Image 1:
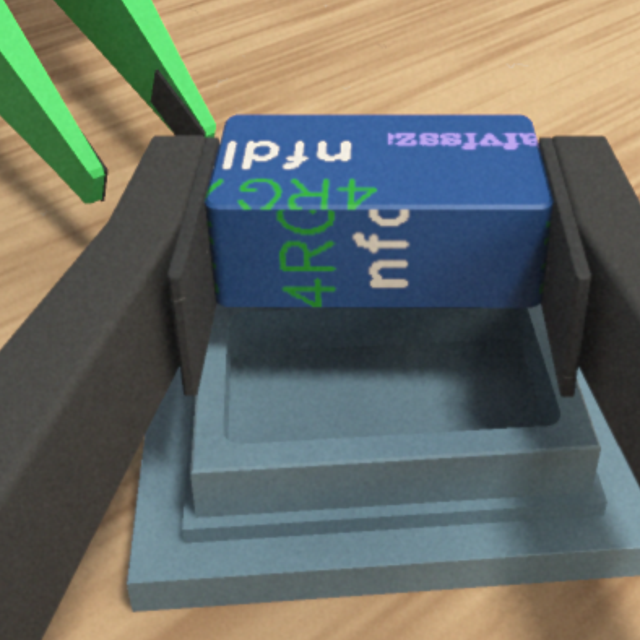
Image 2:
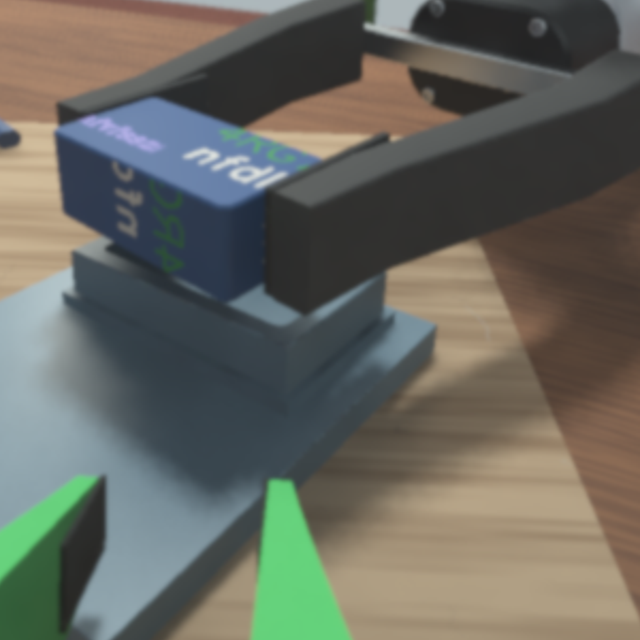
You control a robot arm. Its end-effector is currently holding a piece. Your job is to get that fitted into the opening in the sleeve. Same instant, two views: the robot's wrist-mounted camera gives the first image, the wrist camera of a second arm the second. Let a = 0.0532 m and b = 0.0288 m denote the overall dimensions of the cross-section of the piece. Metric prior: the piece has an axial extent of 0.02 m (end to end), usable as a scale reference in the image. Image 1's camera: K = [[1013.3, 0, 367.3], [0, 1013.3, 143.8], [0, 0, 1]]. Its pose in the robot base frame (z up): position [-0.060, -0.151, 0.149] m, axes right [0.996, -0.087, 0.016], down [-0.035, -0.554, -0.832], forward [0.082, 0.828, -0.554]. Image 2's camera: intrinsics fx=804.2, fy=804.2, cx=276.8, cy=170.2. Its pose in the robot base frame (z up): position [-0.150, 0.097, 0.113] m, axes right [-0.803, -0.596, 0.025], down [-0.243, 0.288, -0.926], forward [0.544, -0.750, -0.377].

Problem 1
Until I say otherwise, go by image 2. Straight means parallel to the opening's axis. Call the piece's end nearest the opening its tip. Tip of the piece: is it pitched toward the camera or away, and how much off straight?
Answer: Away, 3°
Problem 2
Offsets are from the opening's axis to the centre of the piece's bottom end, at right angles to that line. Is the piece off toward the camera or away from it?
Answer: toward
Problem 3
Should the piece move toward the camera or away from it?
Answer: away
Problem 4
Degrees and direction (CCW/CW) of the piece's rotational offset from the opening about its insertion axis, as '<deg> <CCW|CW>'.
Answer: 6 CW
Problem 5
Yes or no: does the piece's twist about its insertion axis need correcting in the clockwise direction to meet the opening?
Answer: No
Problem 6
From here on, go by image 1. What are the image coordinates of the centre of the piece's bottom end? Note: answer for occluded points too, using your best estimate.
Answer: (378, 255)
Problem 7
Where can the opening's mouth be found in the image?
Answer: (386, 365)
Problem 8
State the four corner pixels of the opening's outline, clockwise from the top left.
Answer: (227, 312), (524, 298), (564, 425), (222, 445)
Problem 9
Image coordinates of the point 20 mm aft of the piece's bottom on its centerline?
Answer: (378, 156)
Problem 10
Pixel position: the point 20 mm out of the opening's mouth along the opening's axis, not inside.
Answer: (389, 275)
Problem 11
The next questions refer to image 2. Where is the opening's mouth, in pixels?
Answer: (226, 260)
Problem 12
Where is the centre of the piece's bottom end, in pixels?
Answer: (187, 230)
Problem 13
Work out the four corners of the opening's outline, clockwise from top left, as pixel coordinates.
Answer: (99, 248), (184, 208), (359, 271), (282, 328)
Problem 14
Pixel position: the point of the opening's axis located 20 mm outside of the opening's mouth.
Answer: (226, 181)
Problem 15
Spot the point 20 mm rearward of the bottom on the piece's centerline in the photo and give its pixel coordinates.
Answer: (183, 144)
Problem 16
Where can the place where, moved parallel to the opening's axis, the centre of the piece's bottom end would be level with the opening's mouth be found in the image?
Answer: (188, 283)
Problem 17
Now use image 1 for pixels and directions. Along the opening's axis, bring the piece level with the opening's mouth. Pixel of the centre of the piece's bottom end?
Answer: (377, 310)
